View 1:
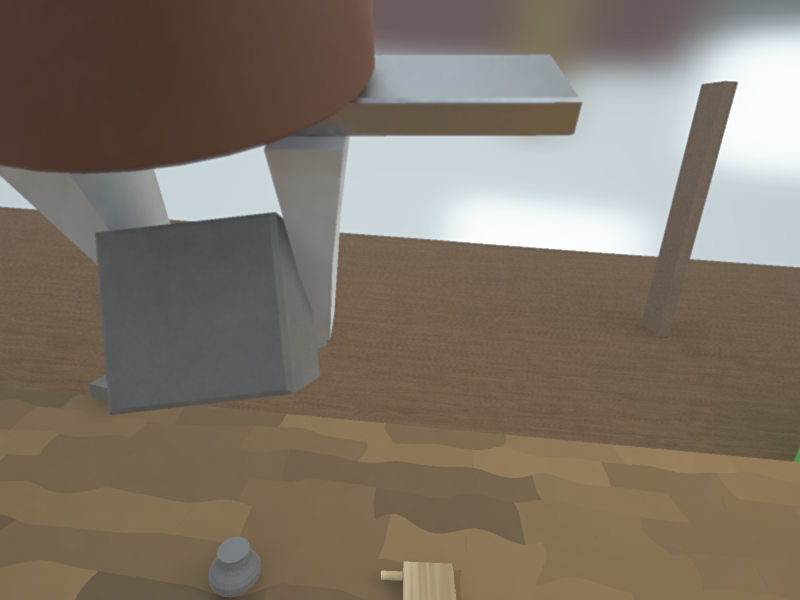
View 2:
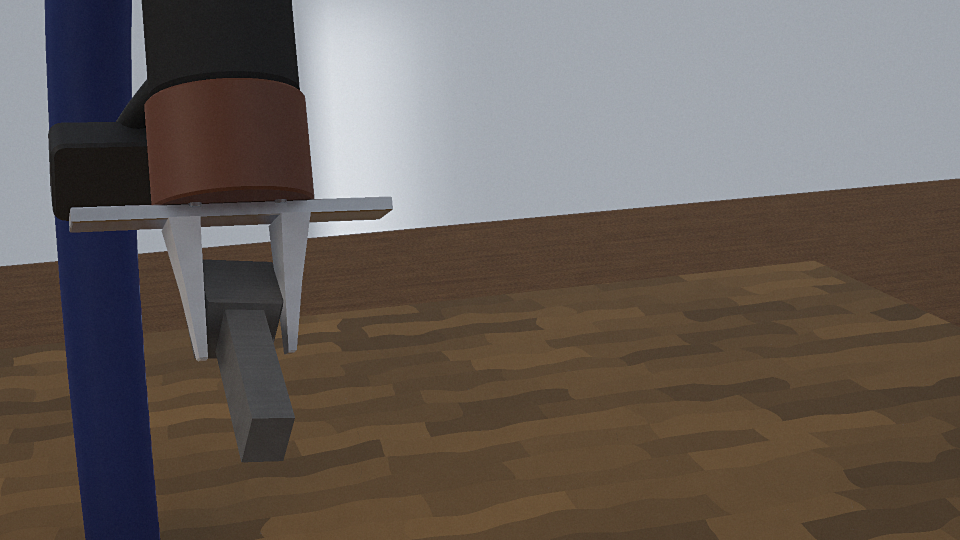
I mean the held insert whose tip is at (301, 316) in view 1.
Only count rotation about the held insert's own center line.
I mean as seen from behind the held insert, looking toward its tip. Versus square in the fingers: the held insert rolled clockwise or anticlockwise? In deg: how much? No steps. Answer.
anticlockwise, 6°

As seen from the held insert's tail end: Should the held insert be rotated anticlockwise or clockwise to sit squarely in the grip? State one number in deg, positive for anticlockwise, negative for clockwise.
-6

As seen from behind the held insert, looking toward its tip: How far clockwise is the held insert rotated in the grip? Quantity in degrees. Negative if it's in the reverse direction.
-6

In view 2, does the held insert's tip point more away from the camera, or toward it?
toward

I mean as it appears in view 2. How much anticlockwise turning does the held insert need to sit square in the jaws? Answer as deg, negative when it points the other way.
6
